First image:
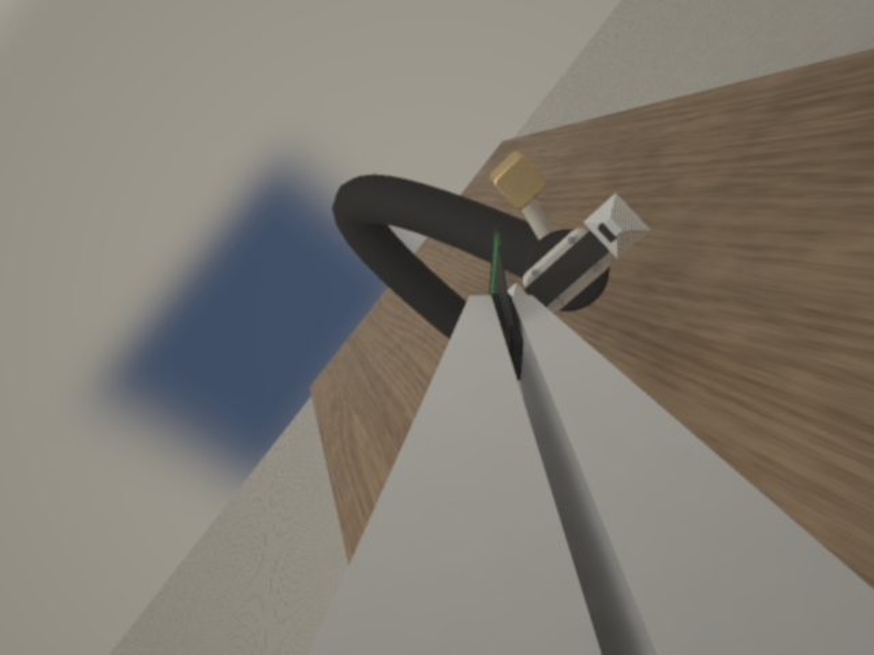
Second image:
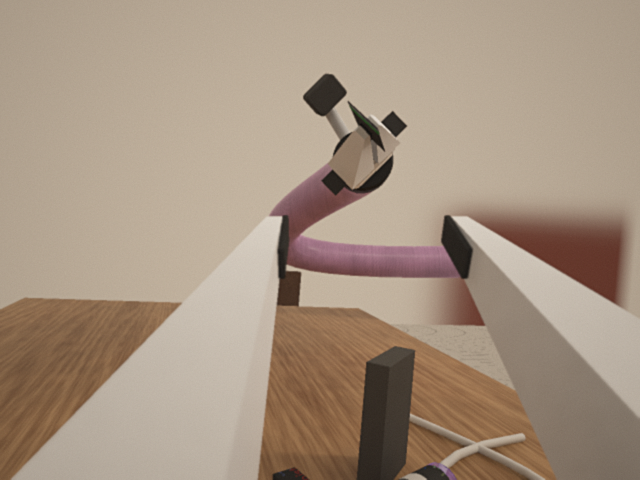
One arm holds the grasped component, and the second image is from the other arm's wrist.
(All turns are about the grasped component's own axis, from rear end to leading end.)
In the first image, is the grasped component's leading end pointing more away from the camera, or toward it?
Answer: away

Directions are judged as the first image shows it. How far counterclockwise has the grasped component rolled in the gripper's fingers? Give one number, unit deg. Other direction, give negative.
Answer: 0
